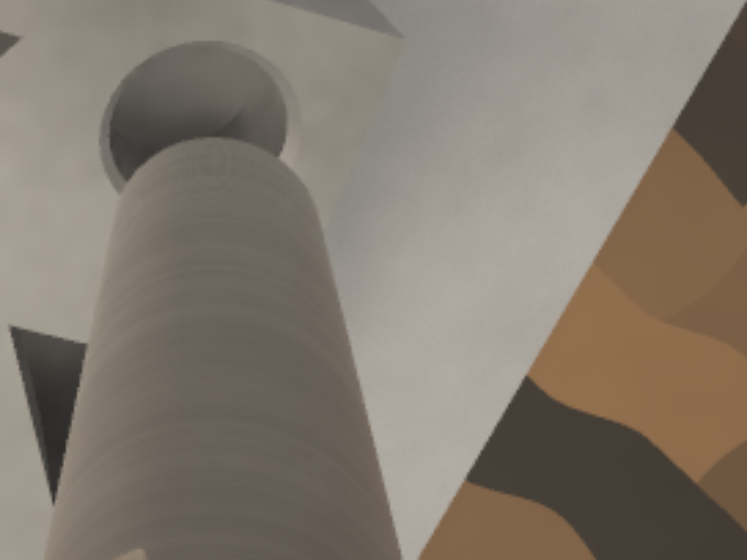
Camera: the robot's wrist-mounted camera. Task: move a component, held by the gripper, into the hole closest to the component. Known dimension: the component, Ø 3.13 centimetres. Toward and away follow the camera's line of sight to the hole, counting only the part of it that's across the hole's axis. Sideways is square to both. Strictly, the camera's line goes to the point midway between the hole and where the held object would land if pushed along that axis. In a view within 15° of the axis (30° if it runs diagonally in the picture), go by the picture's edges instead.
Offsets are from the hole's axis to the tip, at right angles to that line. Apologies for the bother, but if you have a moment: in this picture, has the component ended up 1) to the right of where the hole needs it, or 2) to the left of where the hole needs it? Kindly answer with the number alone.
2
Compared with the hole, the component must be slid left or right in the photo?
Right
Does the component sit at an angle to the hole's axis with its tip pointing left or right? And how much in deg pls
7 deg right
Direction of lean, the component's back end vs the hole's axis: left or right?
left
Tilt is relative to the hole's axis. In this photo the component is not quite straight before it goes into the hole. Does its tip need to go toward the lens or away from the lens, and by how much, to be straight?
Toward the lens, 15°
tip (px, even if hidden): (216, 233)
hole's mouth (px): (201, 135)
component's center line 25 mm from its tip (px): (217, 299)
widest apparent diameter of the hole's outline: 182 px
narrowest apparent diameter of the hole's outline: 161 px
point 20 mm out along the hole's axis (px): (227, 192)
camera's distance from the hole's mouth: 23.3 cm
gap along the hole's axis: 29.1 mm
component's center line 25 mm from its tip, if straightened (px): (257, 330)
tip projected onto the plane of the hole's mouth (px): (179, 145)
